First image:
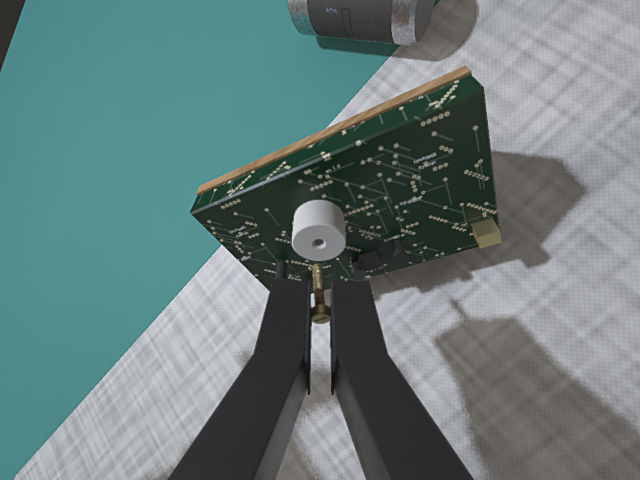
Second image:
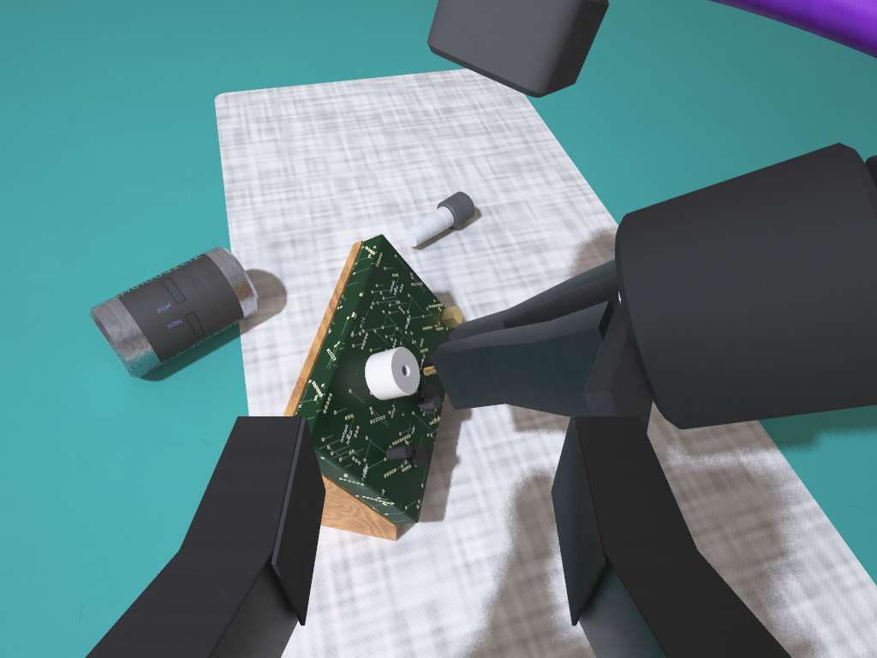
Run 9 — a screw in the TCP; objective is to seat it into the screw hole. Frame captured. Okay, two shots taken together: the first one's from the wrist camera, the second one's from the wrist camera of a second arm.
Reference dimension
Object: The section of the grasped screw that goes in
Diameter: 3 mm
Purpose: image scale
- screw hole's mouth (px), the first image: (318, 244)
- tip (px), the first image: (316, 266)
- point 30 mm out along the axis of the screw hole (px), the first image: (318, 328)
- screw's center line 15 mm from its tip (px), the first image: (320, 308)
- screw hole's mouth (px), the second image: (406, 370)
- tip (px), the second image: (425, 371)
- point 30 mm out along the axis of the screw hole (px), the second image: (477, 353)
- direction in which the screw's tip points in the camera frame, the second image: [-0.85, 0.26, 0.46]
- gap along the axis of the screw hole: 7.9 mm
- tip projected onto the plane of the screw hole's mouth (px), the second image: (407, 376)
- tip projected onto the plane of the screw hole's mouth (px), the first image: (317, 248)
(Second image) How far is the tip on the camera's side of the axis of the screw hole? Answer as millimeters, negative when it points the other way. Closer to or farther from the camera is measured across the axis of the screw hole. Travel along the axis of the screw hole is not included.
-0.2
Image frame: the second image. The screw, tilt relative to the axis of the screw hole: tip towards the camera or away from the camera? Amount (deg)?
towards, 4 degrees
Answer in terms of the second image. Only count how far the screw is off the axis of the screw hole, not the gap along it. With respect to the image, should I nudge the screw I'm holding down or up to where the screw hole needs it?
up
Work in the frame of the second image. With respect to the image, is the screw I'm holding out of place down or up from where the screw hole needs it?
down
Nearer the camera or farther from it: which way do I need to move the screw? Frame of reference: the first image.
Nearer the camera.
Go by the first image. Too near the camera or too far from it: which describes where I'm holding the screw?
Too far from it.
